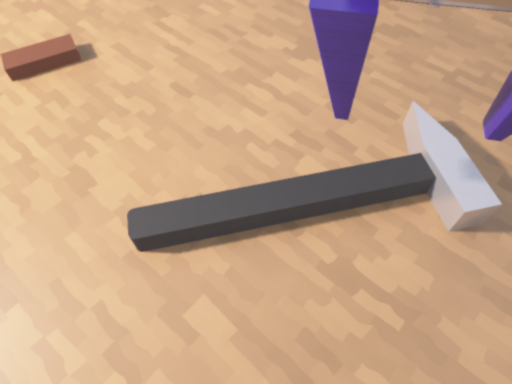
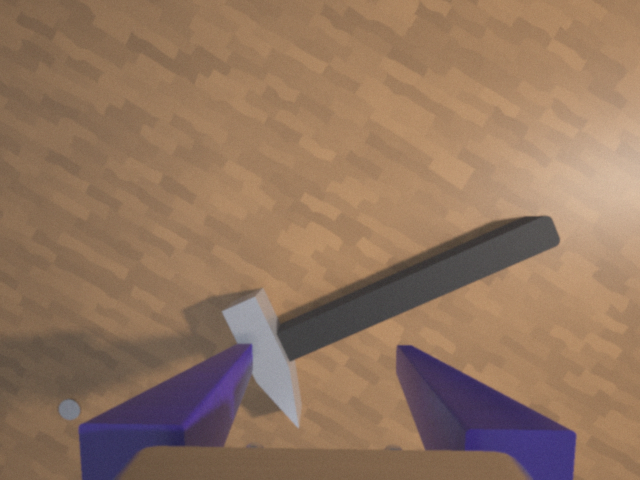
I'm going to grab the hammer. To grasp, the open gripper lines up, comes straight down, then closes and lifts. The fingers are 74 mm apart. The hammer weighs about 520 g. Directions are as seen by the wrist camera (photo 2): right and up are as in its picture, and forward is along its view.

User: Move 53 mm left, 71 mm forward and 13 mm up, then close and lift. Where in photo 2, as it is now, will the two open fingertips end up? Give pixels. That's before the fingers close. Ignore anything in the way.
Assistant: [206, 301] and [302, 302]

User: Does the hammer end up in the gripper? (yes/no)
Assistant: no

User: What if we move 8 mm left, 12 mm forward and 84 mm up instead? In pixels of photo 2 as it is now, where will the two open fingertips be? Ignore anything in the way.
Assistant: [242, 198] and [375, 198]

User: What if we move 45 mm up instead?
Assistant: [252, 270] and [396, 271]
